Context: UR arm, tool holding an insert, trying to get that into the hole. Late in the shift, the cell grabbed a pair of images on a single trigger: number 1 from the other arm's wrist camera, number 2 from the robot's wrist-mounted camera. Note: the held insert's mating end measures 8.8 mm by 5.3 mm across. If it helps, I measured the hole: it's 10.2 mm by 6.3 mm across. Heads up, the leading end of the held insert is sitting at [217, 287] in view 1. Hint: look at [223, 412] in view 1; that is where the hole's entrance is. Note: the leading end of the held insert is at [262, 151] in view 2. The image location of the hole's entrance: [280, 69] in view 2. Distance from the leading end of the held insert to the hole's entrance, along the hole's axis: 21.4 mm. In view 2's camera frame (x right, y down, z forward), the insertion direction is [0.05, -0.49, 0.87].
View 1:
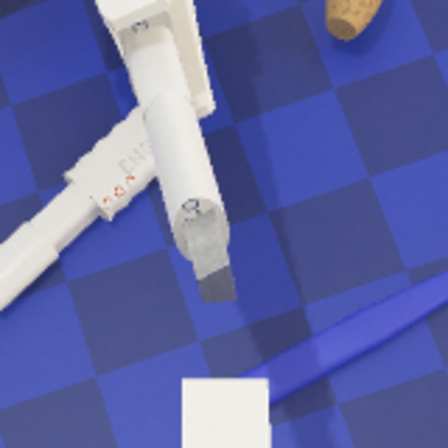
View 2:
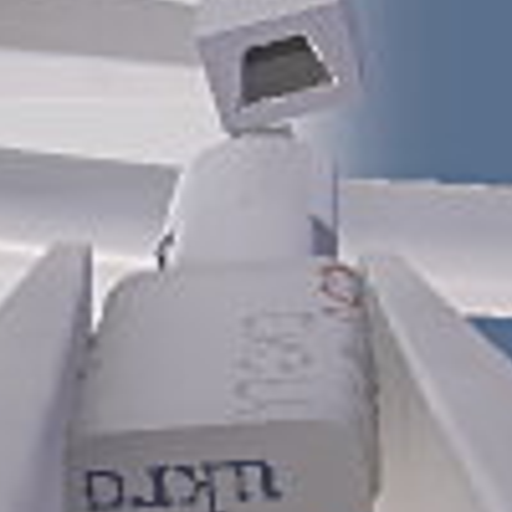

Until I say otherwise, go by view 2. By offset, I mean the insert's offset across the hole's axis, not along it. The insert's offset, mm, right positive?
-2.0 mm
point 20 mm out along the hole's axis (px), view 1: [221, 302]
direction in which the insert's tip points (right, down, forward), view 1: [0.20, 0.84, -0.50]
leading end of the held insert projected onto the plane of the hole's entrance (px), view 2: [262, 67]
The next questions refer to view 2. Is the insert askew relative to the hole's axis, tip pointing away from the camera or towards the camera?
away
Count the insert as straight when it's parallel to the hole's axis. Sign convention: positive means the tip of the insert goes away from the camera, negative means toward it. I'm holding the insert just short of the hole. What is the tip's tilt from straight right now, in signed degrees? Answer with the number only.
11
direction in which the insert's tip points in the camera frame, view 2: [0.09, -0.31, 0.95]
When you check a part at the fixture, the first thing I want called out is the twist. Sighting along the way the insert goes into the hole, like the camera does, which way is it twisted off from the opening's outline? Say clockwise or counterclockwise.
clockwise
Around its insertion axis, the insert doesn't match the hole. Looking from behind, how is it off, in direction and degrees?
Clockwise by 10°
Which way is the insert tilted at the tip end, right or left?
Right
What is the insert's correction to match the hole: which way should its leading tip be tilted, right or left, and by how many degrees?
Left, 2 degrees
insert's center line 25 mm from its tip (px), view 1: [184, 172]
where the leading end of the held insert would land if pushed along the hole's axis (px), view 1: [218, 404]
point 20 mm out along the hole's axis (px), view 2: [282, 147]
